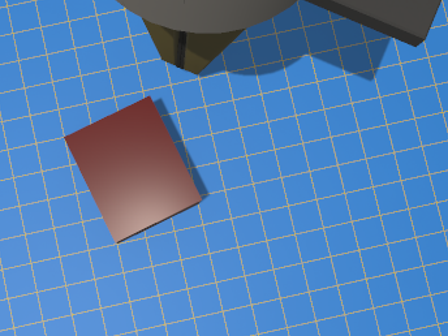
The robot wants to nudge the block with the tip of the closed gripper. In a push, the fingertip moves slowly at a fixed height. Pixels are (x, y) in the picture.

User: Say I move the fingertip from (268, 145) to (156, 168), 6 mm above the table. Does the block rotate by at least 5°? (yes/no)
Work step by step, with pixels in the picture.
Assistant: In the picture, it goes mostly left.
The center of mass is at (133, 172).
The push's line passes through the center of mass.
Pushing left, through the center of mass, slides it with almost no turn.
Answer: no
